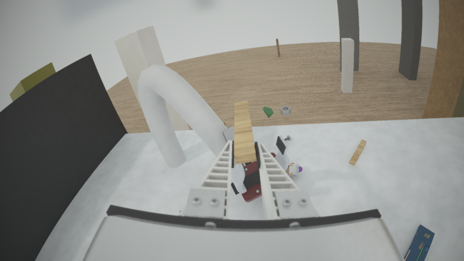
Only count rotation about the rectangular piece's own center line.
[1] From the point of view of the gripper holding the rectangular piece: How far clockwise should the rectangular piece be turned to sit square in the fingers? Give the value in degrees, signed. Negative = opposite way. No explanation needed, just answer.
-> 14
